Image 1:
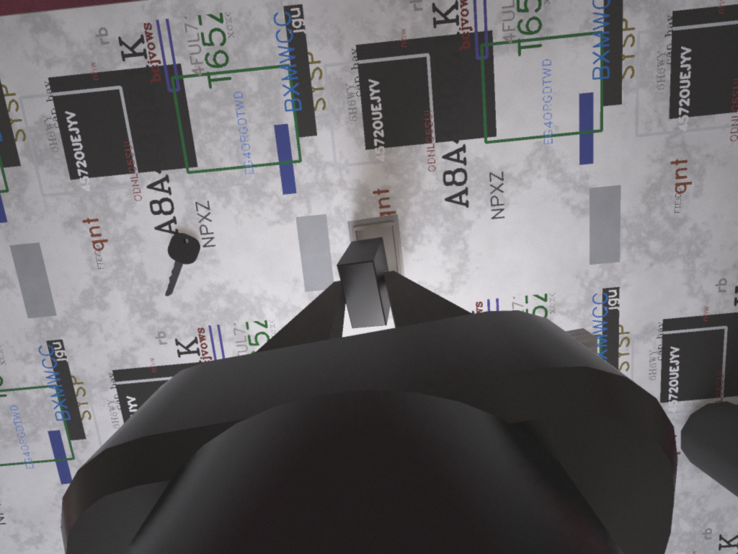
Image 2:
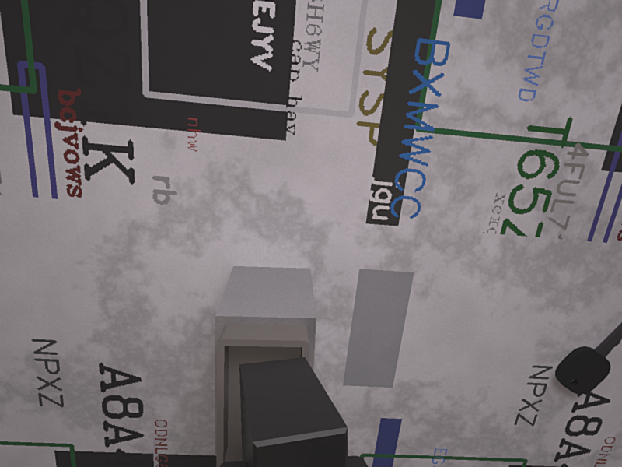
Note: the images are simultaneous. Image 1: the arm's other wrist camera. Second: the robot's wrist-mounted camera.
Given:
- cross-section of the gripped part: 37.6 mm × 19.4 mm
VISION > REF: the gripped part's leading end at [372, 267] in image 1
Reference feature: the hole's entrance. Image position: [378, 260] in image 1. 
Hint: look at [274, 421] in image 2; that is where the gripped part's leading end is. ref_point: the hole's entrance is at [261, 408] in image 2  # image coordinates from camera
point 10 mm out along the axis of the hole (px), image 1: [379, 264]
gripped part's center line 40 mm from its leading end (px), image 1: [362, 295]
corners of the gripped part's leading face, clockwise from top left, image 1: [353, 242], [381, 237], [391, 291], [364, 294]
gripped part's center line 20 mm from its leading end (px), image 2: [285, 462]
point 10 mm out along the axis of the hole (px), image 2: [259, 428]
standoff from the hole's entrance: 8.9 mm
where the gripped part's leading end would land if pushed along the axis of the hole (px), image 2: [275, 403]
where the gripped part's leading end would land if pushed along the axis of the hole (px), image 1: [372, 263]

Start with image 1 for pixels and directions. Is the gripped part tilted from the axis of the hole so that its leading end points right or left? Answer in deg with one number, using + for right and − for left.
9

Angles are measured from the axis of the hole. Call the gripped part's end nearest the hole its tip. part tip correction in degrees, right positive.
-9

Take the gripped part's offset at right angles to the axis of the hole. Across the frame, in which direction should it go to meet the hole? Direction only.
right

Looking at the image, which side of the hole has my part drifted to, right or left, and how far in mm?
Left, 3.8 mm

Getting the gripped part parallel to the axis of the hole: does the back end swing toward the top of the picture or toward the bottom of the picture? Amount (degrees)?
up, 8°

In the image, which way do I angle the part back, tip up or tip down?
Tip down

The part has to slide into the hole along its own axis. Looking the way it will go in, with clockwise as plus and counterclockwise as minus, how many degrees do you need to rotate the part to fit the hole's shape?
+3°

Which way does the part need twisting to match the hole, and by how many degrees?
Clockwise, 3°

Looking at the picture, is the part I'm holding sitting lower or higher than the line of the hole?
lower

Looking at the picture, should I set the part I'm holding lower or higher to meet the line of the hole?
higher
